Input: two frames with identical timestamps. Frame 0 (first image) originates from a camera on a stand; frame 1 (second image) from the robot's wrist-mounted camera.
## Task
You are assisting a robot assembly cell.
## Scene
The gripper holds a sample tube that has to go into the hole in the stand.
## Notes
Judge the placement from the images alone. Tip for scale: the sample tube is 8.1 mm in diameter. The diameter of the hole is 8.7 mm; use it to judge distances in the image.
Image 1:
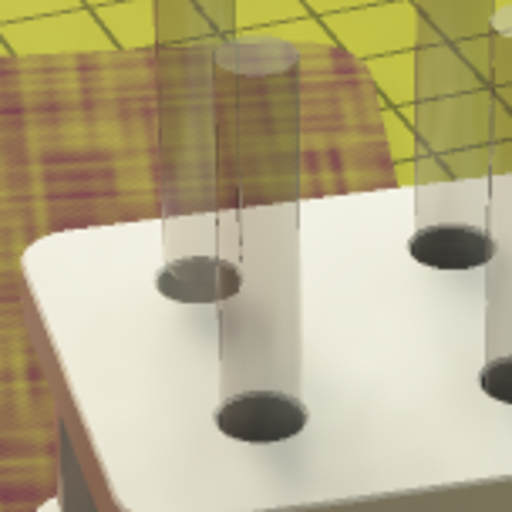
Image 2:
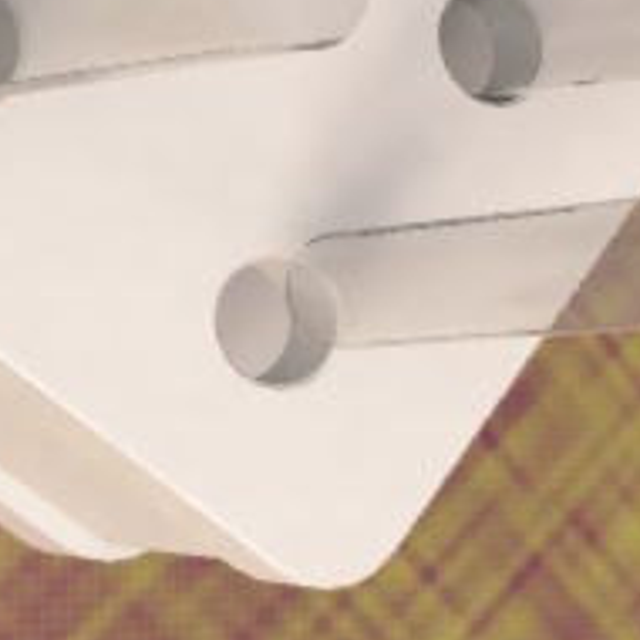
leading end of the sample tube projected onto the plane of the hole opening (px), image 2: (306, 292)
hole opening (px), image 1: (198, 279)
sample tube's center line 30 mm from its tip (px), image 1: (194, 14)
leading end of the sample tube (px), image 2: (333, 292)
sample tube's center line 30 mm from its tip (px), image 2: (632, 263)
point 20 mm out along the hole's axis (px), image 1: (195, 108)

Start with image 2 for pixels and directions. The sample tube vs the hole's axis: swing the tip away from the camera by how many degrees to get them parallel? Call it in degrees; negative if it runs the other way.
4

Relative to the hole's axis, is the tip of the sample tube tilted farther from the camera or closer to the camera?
closer
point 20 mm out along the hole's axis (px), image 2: (447, 320)
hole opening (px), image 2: (281, 321)

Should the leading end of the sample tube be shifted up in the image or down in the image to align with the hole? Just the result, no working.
down
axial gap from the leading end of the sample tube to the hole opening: 4 mm
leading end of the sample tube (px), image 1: (202, 263)
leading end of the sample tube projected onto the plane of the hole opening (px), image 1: (203, 293)

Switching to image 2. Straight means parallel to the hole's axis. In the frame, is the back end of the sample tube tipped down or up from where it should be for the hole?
up

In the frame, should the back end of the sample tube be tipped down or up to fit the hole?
down

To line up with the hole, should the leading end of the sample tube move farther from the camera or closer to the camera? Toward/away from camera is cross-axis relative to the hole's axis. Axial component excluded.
closer

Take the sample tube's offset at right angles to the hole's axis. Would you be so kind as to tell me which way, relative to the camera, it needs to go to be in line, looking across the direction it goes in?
Toward the camera

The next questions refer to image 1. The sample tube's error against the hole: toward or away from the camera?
Toward
